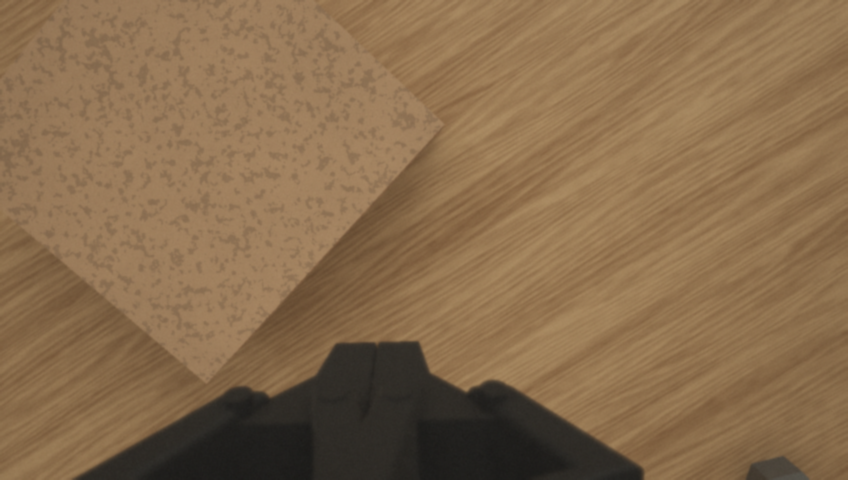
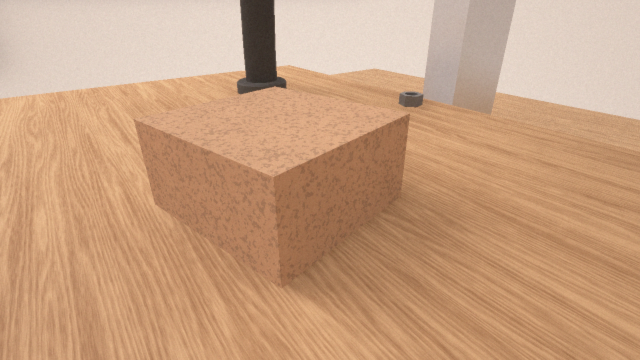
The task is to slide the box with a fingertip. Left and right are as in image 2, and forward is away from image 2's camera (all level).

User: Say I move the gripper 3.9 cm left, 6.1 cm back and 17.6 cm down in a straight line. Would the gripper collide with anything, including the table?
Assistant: Yes.
